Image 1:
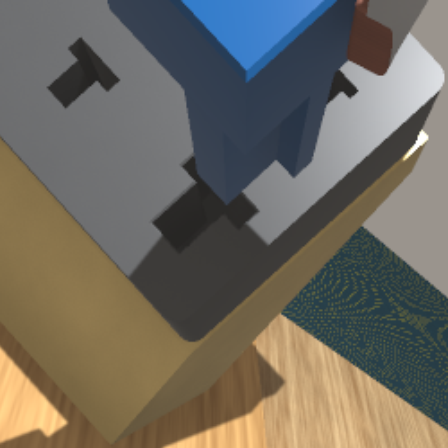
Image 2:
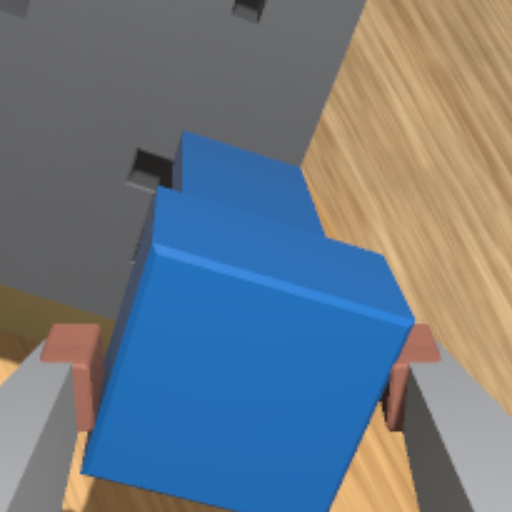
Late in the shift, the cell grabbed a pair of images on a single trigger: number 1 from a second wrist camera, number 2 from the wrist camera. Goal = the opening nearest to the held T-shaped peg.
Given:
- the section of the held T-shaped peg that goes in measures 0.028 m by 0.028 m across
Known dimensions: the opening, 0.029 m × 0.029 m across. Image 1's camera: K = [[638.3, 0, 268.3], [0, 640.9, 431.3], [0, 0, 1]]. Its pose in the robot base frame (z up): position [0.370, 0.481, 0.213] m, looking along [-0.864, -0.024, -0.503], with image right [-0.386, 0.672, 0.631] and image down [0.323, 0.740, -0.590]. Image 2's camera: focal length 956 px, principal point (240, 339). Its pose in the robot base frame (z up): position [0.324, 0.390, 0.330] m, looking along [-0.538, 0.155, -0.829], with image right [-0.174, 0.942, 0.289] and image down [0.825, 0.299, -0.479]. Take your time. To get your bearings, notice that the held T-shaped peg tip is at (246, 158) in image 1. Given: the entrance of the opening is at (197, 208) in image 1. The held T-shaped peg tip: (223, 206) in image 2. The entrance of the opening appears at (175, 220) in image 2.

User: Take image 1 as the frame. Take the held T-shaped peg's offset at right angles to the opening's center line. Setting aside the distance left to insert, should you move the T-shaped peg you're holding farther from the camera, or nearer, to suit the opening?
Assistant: Nearer
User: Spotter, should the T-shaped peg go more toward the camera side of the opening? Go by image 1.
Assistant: Yes
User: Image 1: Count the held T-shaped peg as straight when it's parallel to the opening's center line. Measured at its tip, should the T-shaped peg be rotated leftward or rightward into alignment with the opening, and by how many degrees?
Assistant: Rightward, 3°
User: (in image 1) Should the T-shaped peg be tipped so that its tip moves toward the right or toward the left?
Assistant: Its tip should move toward the right.
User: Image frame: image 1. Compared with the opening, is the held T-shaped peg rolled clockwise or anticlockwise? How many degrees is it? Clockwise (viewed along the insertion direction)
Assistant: 1 degree anticlockwise
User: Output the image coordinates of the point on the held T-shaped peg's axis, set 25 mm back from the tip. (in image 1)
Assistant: (247, 115)
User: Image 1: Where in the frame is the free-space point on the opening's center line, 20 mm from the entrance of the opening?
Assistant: (189, 184)
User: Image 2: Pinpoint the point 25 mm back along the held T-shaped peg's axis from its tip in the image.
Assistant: (227, 245)
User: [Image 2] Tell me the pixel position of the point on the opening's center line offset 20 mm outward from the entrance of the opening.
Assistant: (170, 250)
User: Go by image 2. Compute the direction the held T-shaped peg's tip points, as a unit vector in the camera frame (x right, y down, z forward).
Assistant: [-0.05, -0.45, 0.89]
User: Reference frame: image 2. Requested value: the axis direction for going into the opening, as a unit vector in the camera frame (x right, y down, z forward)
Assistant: [0.00, -0.46, 0.89]
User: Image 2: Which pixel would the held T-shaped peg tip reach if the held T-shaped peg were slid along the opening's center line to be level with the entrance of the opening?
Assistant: (224, 172)
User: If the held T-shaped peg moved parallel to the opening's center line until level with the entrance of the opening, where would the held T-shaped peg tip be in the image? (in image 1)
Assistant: (249, 192)
